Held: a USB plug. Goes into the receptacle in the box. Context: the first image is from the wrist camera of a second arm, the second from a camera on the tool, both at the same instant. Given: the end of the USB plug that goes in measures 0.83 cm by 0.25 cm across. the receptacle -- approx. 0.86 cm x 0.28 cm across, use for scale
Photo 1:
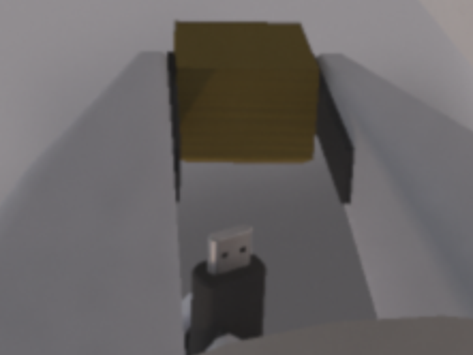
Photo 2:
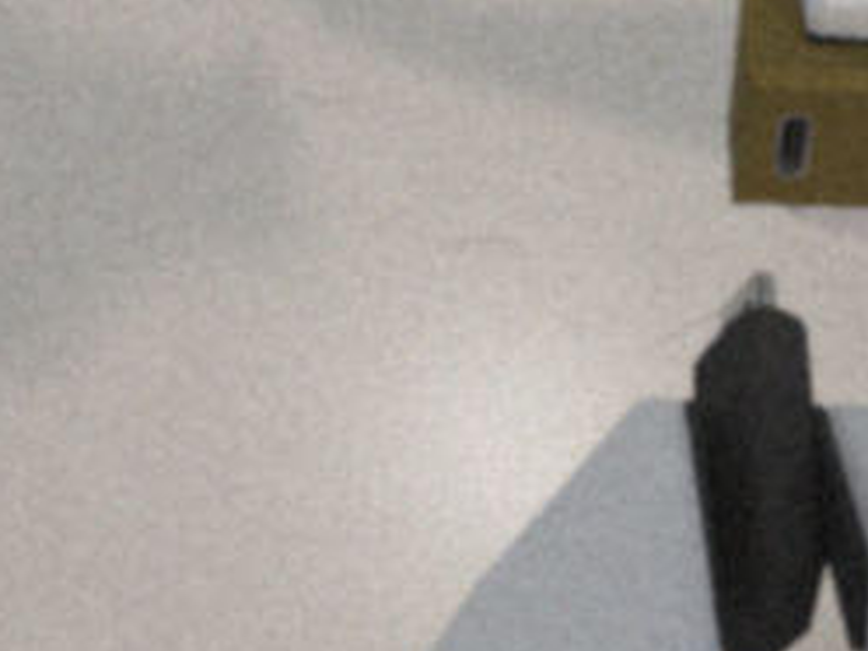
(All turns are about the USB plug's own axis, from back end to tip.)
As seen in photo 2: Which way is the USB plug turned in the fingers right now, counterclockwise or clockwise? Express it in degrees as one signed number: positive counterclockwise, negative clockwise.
-28

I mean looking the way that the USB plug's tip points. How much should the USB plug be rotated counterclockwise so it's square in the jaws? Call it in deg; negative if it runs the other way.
28

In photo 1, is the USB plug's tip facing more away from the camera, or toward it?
toward
